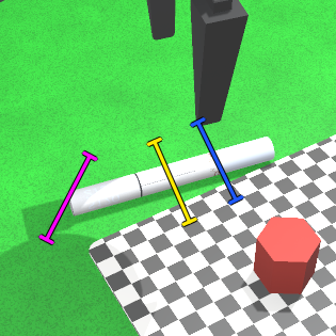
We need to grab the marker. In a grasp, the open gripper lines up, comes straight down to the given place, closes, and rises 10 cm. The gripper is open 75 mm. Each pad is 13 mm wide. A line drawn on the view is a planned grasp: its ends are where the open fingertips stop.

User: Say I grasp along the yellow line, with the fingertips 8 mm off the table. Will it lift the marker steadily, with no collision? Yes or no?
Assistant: Yes
